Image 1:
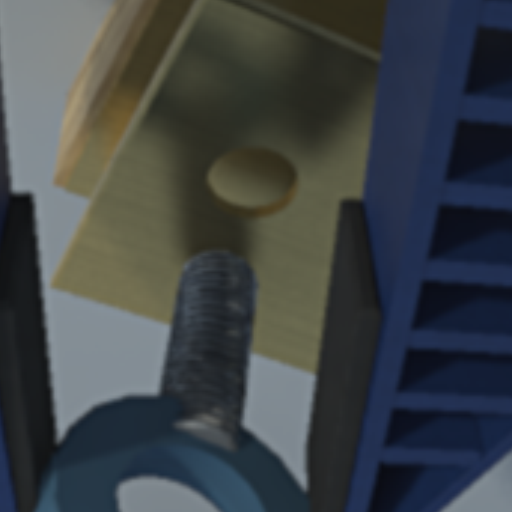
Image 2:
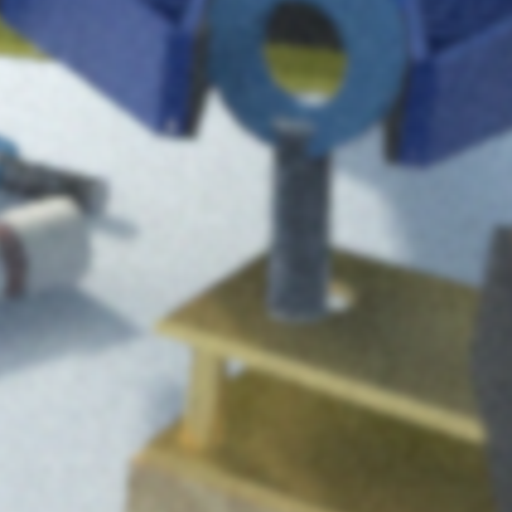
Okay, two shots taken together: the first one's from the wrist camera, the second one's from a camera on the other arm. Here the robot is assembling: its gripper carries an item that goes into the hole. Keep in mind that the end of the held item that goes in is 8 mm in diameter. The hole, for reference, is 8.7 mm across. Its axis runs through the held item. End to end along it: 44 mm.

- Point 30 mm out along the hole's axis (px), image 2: x=350, y=68
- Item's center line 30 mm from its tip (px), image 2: x=303, y=70
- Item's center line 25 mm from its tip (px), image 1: x=192, y=461

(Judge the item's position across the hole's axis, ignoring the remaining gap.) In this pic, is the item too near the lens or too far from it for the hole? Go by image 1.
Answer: Too far

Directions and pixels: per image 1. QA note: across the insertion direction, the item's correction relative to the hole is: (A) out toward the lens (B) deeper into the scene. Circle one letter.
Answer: A
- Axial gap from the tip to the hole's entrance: 1.8 mm
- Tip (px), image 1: x=219, y=279

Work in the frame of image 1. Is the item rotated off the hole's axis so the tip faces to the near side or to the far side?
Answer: Far side
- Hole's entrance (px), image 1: x=253, y=183
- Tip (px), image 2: x=298, y=311
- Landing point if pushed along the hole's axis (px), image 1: x=219, y=267
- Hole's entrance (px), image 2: x=321, y=293

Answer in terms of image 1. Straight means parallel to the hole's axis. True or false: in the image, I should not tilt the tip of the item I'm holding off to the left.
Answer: False

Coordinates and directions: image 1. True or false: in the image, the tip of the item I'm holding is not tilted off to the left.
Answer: True
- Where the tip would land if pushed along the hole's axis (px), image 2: x=297, y=325
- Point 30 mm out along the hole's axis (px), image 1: x=263, y=420
